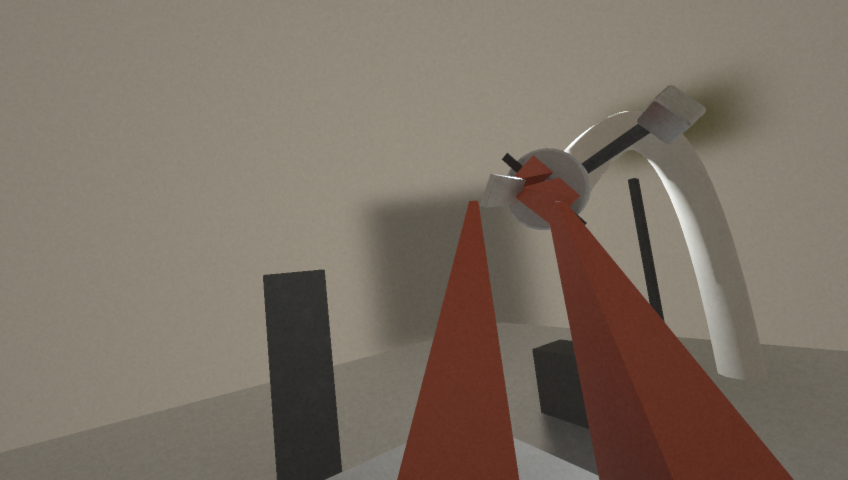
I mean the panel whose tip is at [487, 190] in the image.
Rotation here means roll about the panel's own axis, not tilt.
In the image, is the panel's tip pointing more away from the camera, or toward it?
toward
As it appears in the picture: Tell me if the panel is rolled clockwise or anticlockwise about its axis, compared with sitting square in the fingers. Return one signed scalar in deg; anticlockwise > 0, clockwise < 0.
22
